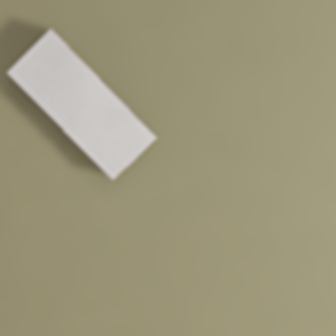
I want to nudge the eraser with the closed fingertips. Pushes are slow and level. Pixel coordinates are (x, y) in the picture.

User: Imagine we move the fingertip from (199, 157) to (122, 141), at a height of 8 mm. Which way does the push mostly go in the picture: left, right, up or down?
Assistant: left

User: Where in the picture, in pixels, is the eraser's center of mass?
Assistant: (81, 104)

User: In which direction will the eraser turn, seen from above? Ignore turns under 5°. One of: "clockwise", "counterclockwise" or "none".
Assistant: clockwise
